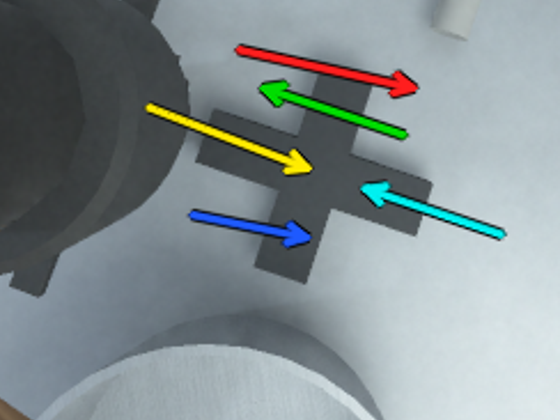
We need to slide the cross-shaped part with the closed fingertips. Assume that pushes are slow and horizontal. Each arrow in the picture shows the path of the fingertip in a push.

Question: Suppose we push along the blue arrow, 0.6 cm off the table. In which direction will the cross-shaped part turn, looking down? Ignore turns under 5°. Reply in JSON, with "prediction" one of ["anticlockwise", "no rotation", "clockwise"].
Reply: {"prediction": "anticlockwise"}
